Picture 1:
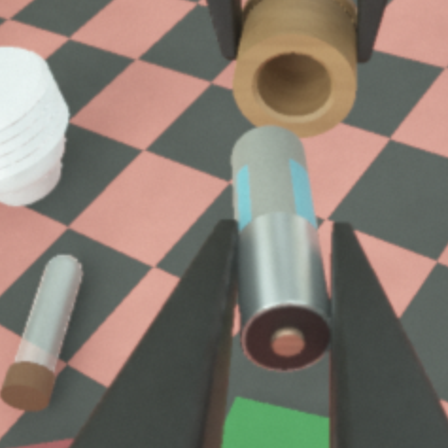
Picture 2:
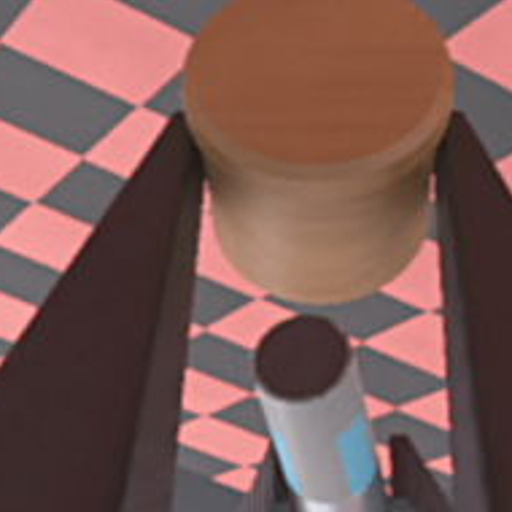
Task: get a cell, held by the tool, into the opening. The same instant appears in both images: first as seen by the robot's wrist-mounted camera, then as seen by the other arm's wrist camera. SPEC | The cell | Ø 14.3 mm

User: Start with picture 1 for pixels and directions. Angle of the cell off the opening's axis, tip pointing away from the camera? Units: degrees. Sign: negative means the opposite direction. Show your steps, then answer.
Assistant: Tip at x=268, y=156
50 mm back along its center line: x=287, y=338
If it were straight, that would be at x=242, y=352
The difference has a component of 16.1 px toward the camera
At about 4.6 px/mm, that's 16.1 / 4.6 = 3.5 mm
Its rear end leans asin(3.5 / 50) = 4° that way, so its tip points away from the camera
So: 4
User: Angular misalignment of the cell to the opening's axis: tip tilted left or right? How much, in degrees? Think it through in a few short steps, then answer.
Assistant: Tip at x=268, y=156
50 mm back along its center line: x=287, y=338
If it were straight, that would be at x=242, y=352
The difference has a component of 43.5 px right
At about 6.65 px/mm, that's 43.5 / 6.65 = 6.5 mm
Its rear end leans asin(6.5 / 50) = 7° that way, so its tip points left
So: 7° left
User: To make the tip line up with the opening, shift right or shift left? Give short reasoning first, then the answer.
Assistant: Tip at x=268, y=156, opening at x=294, y=88
Gap along the axis ≈ 29.9 mm
Pushed straight in, it lands at x=279, y=75
Its miss has a component of 16.0 px left
Scale that way ≈ 4.55 px/mm
Offset = 16.0 / 4.55 = 3.5 mm
So: right
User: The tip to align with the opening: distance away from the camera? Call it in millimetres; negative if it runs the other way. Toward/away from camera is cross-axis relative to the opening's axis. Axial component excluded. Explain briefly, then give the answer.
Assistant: Picture 1: tip at x=268, y=156, opening at x=294, y=88
Picture 2: tip at x=301, y=356, opening at x=321, y=208
Let g be the gap along the axis, d the offset away from picture 1's camera, and s the offset to the right in picture 1
s ≈ -3.5 mm
In picture 1 it looks 13.6 mm out along the axis: 0.54 g + 0.84 d + 0.01 s = 13.6
In picture 2 it looks 20.0 mm out along the axis: 0.58 g - 0.81 d - 0.07 s = 20.0
Solving: g = 29.9 mm, d = -3.0 mm
So: 3.0
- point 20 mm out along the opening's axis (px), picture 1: x=288, y=140
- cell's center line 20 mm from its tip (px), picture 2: x=323, y=431
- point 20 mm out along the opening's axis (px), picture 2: x=323, y=296
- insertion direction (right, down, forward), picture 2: [0.00, -0.71, -0.70]
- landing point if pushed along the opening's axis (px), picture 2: x=295, y=230
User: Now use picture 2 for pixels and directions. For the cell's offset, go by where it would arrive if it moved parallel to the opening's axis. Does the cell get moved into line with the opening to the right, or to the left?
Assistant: right
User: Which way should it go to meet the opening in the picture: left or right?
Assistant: Right
